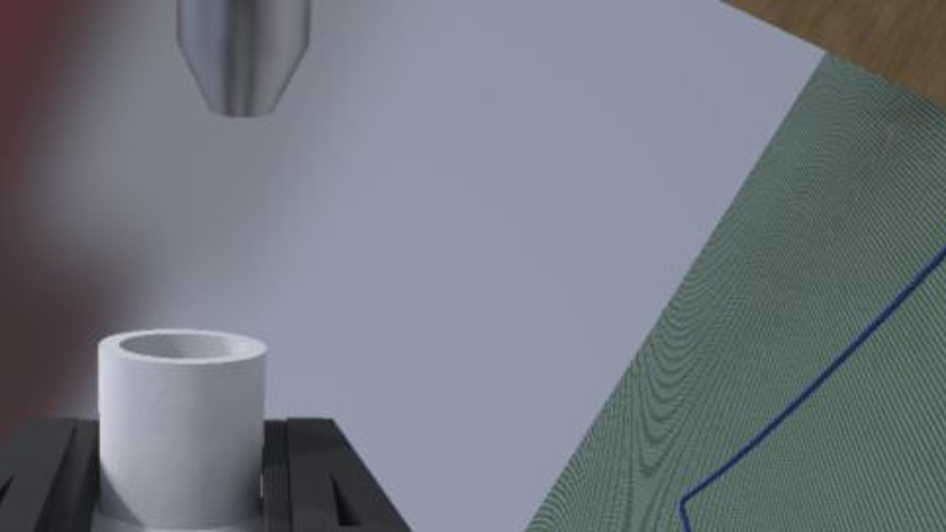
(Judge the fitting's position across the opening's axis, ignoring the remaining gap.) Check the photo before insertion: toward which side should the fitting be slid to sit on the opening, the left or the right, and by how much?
The left, 4.3 mm
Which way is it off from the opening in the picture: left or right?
Right
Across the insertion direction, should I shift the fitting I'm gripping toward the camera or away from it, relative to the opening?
I should shift it away from the camera.
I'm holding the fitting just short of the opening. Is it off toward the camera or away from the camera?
It's off toward the camera.
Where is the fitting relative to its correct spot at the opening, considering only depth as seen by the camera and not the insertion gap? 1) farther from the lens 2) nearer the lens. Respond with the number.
2
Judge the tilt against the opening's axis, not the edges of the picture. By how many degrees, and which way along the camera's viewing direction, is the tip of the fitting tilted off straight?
12° away from the camera
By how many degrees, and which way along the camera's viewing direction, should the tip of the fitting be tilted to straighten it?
12° toward the camera
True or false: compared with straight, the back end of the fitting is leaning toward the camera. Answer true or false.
true
